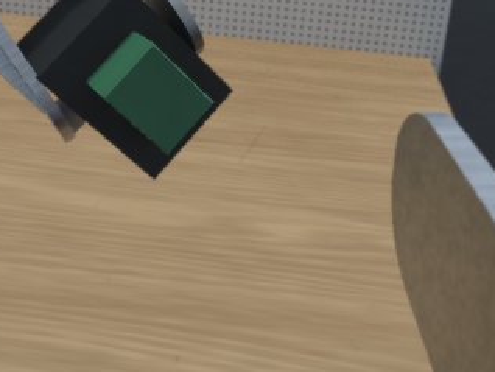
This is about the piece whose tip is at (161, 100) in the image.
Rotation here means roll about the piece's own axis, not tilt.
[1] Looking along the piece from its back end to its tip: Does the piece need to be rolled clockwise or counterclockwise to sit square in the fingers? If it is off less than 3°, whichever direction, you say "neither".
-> counterclockwise

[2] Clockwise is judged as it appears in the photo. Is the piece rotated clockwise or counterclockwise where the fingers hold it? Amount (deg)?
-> 15° counterclockwise
